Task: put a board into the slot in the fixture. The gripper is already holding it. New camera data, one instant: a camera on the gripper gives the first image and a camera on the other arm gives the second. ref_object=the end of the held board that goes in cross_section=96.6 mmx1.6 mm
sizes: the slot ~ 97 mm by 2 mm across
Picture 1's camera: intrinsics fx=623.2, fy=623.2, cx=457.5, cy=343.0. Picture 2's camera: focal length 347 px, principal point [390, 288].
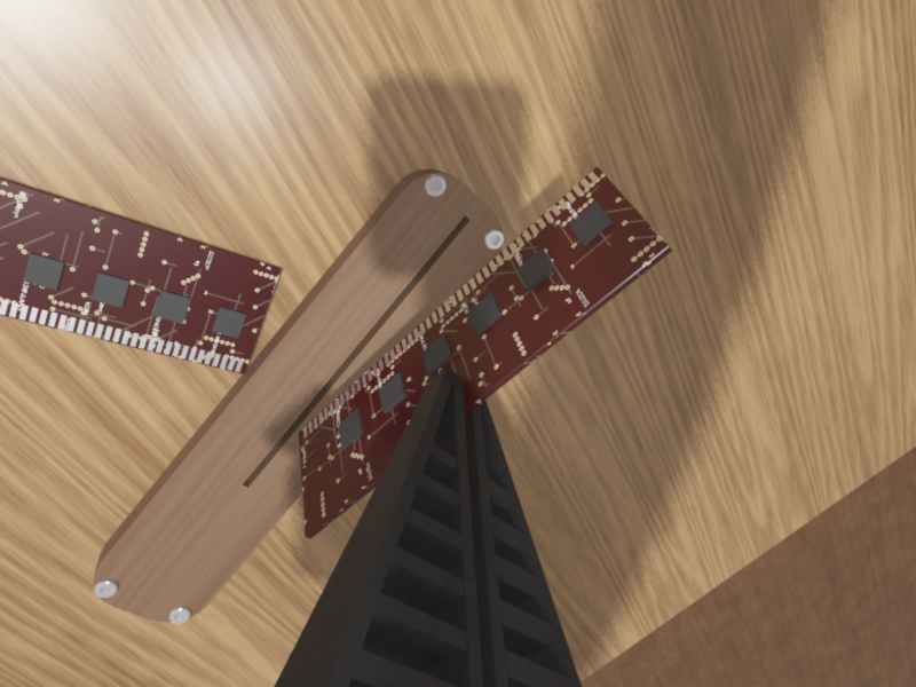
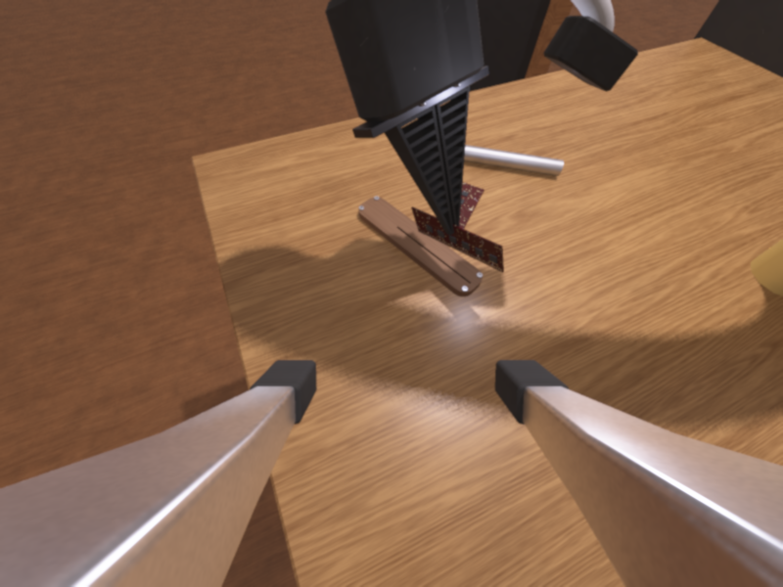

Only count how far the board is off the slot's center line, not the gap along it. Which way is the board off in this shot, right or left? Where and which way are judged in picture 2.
It's off to the right.
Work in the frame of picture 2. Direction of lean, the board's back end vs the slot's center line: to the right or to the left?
Left
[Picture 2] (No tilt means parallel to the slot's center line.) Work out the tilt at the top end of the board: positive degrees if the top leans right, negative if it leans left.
-19°
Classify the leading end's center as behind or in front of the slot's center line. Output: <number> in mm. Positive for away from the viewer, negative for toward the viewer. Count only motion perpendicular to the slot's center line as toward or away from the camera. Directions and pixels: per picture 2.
-10.9
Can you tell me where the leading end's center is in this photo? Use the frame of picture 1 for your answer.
[434, 314]
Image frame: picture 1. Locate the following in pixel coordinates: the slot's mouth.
[353, 355]
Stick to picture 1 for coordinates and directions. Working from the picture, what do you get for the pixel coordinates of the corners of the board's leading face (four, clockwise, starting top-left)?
[304, 425], [587, 174], [591, 178], [309, 428]
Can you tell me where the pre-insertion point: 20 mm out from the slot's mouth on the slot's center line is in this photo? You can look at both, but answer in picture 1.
[367, 386]
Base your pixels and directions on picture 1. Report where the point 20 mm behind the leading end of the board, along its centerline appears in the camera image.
[453, 372]
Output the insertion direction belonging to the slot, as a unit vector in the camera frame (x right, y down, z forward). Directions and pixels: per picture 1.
[-0.32, -0.37, 0.87]
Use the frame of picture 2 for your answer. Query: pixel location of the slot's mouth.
[431, 253]
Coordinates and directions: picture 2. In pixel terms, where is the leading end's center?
[457, 249]
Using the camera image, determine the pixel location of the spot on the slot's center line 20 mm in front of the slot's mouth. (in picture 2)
[434, 240]
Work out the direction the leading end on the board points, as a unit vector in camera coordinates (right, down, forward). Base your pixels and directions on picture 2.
[0.28, 0.59, 0.76]
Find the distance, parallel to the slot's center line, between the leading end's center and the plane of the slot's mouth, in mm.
26.3 mm
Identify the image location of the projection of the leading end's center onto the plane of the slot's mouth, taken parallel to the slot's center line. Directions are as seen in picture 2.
[452, 267]
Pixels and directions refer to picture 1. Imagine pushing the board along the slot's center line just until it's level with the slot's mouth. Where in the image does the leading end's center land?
[406, 282]
